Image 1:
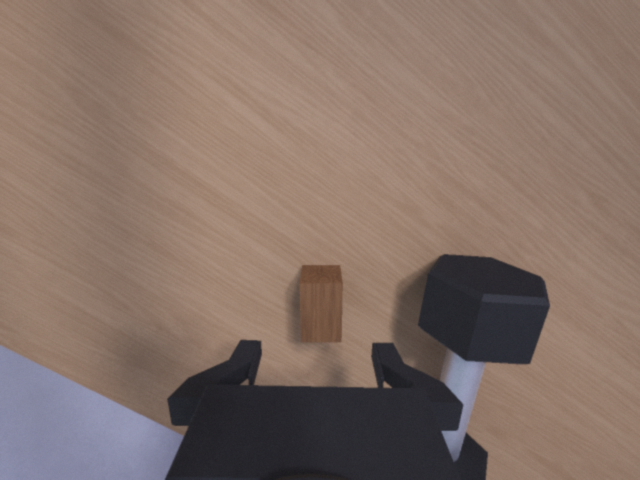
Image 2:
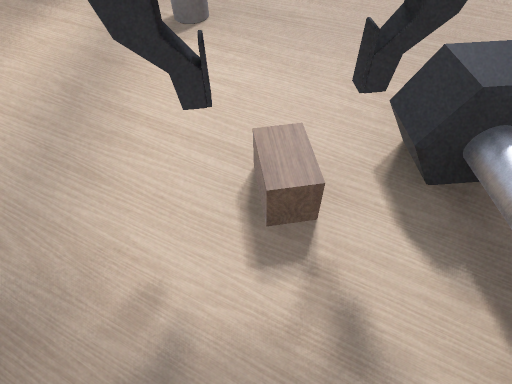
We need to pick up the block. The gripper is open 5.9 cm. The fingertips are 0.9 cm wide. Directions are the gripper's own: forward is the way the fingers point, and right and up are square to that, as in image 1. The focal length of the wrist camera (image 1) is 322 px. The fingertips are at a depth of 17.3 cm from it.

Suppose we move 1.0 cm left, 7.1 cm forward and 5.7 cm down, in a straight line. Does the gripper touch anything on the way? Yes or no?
Yes

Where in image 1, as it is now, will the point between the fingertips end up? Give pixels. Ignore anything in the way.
(303, 350)

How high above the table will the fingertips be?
-0.8 cm

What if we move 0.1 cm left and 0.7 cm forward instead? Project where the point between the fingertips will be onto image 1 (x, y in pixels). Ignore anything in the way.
(315, 340)

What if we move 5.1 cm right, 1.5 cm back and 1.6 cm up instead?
(423, 341)

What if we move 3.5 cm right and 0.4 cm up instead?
(381, 343)

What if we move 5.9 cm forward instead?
(317, 294)

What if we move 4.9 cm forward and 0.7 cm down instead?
(317, 311)

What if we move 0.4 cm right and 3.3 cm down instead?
(322, 396)

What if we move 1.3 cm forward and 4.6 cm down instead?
(315, 397)
